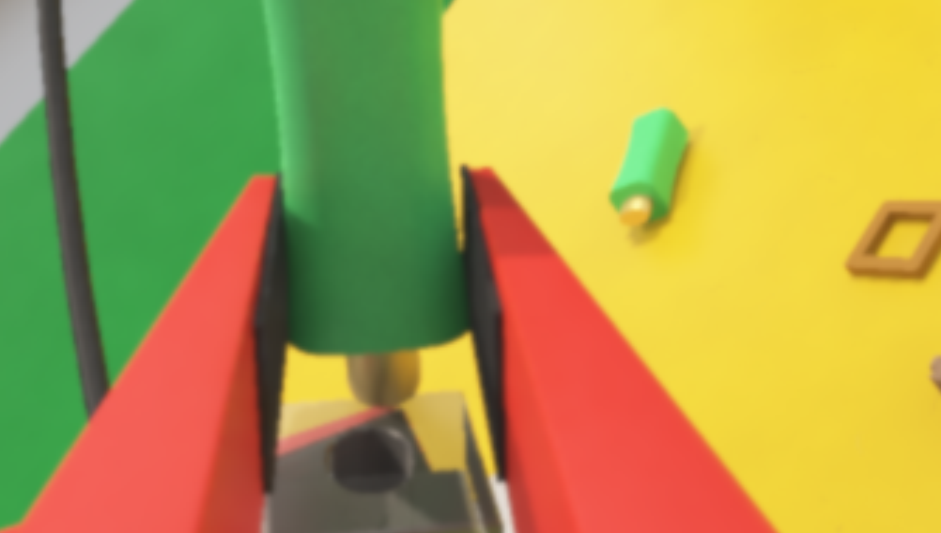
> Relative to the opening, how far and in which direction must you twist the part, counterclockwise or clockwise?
Twist it 4° counterclockwise.
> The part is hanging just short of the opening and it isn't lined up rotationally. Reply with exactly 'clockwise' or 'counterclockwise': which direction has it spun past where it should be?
clockwise
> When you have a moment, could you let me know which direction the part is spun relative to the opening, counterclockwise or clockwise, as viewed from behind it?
Clockwise
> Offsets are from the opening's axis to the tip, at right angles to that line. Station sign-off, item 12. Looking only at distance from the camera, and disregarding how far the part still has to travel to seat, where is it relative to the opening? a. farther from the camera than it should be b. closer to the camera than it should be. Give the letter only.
a
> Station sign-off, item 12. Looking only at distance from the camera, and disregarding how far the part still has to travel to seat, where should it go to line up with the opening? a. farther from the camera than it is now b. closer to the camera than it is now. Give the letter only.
b
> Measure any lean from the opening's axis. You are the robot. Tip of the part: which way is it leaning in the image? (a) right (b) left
a
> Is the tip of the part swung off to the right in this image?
Yes.
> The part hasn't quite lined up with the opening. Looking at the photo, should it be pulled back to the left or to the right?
It should be pulled back to the left.
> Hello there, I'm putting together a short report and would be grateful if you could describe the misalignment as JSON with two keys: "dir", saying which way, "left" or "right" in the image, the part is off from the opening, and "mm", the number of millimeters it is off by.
{"dir": "right", "mm": 1.8}
